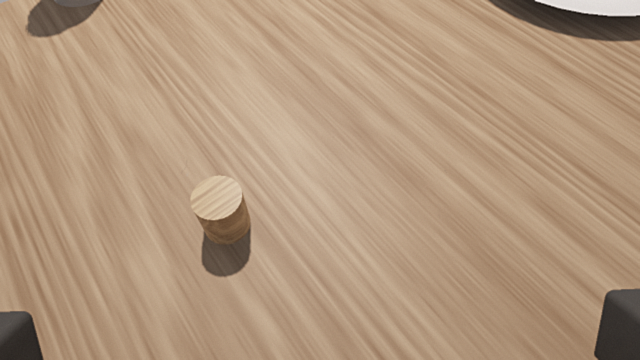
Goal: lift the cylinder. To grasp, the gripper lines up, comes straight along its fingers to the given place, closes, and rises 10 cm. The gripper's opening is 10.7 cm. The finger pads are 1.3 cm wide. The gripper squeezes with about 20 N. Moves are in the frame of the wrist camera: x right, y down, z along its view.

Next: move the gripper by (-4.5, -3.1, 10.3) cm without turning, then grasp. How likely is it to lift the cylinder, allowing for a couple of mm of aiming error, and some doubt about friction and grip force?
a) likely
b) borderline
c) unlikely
b
